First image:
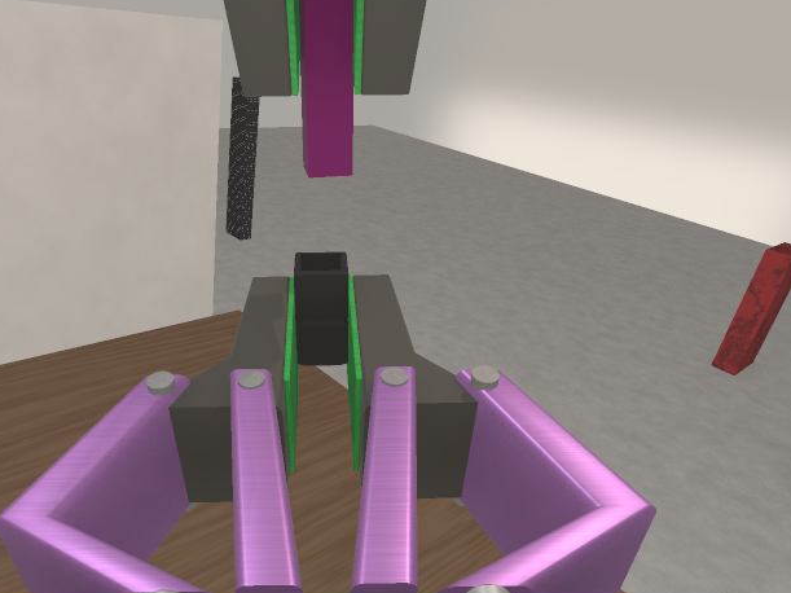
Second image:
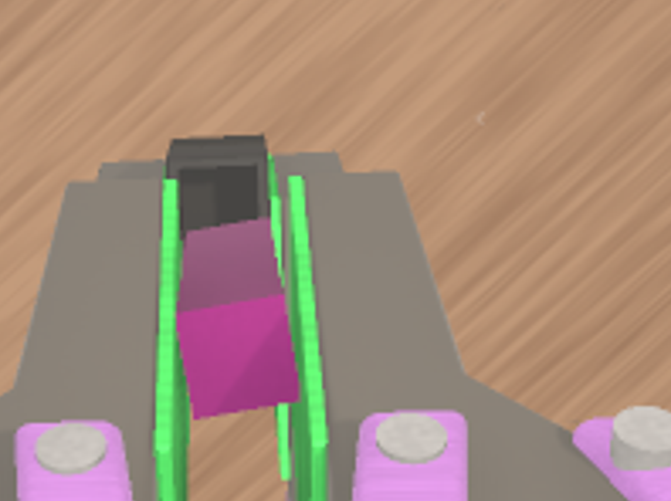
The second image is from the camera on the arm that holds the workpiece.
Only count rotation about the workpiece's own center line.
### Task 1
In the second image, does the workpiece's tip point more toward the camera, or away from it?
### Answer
away
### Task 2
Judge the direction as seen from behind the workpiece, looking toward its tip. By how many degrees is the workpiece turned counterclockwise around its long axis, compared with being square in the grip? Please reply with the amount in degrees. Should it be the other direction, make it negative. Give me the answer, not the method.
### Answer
9
